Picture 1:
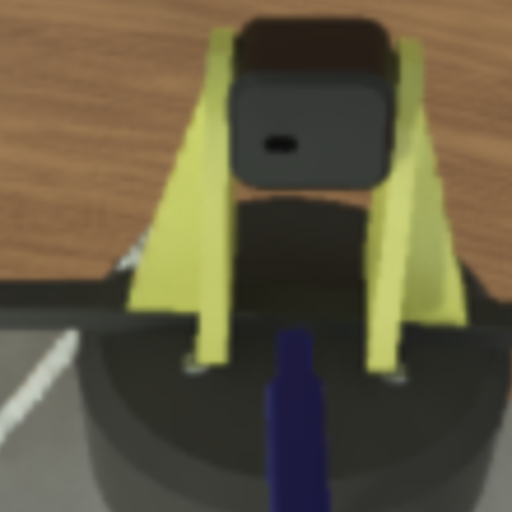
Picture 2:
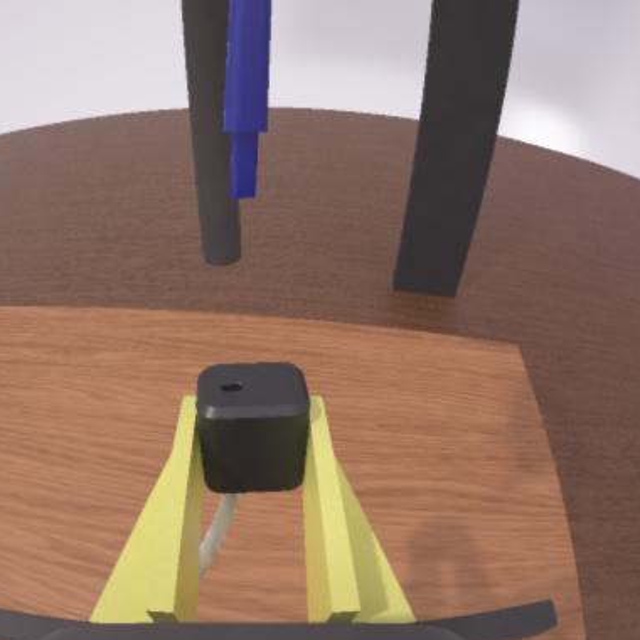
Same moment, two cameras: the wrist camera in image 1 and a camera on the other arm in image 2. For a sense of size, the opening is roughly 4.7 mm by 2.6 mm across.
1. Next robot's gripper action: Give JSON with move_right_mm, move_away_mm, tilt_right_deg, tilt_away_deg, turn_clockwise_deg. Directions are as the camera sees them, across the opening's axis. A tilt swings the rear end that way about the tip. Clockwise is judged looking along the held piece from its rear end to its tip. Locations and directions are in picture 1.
{"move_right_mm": -3.2, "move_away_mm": -4.9, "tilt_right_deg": -3, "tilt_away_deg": 0, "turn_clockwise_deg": 11}
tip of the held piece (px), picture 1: [293, 336]
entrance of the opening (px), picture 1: [280, 144]
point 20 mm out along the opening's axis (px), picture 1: [274, 214]
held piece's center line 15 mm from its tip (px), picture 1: [296, 416]
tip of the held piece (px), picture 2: [242, 197]
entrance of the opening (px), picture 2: [232, 387]
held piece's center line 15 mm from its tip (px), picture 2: [246, 103]
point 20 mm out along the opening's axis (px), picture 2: [228, 298]
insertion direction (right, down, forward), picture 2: [0.01, 0.80, 0.60]
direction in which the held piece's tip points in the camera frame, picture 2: [-0.04, 0.80, 0.60]
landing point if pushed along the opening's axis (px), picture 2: [247, 401]
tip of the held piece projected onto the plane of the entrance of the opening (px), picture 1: [301, 176]
